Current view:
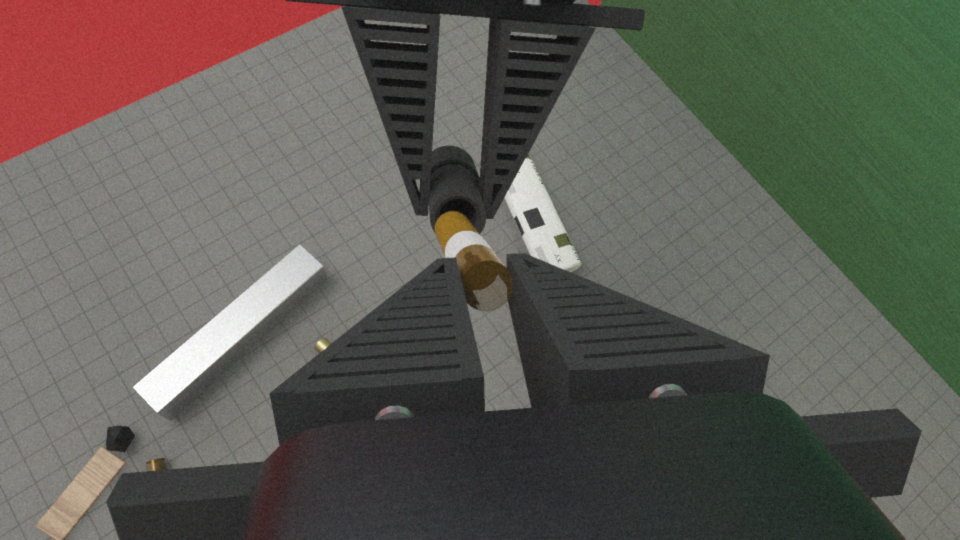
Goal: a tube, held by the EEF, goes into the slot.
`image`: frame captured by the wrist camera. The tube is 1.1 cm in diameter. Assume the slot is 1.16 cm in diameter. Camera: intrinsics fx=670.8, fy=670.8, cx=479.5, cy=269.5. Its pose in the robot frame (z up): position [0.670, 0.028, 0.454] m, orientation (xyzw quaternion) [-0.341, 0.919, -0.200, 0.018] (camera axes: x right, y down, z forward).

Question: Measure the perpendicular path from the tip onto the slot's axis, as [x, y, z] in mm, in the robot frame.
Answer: [-0.3, -2.5, 1.7]
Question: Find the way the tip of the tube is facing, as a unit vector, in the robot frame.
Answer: [0.42, -0.41, -0.81]
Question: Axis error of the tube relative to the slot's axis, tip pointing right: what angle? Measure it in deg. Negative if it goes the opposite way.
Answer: -5
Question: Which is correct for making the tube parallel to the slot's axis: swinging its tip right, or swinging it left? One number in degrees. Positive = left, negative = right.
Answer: -5
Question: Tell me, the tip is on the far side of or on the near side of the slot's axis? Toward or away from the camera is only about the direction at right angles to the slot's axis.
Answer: Far side
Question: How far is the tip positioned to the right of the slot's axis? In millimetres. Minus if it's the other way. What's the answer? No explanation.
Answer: -2.3
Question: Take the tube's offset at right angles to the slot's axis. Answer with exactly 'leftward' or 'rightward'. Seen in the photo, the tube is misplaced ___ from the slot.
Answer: leftward
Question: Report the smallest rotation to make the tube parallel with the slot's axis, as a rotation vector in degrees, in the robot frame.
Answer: [-9, -5, -2]
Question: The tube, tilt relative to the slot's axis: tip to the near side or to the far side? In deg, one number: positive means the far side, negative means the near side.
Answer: +9
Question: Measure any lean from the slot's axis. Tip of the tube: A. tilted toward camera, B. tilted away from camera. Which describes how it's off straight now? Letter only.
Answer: B
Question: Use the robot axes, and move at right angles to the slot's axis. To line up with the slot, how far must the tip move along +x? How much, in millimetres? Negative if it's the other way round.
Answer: -0.3
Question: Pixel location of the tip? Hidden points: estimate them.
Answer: (452, 228)
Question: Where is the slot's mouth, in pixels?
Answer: (458, 218)
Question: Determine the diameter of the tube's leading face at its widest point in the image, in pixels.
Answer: 33 px
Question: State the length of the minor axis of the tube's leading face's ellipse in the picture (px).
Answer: 32 px
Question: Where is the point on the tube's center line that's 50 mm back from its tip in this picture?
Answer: (475, 267)
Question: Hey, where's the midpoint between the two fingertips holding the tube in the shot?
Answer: (481, 277)
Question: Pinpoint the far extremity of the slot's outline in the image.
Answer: (461, 235)
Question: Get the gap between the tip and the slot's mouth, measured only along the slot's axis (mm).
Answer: 2.8 mm
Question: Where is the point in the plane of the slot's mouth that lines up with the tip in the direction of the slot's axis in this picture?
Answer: (451, 225)
